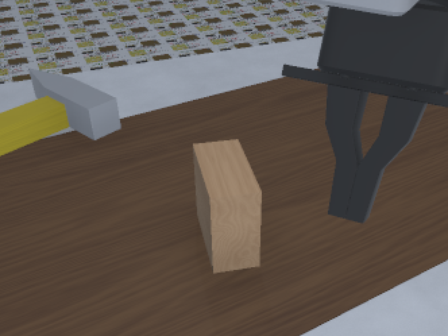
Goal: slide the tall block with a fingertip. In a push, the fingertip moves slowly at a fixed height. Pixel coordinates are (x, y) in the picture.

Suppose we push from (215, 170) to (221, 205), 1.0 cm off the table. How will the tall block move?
It slides along with almost no turn.
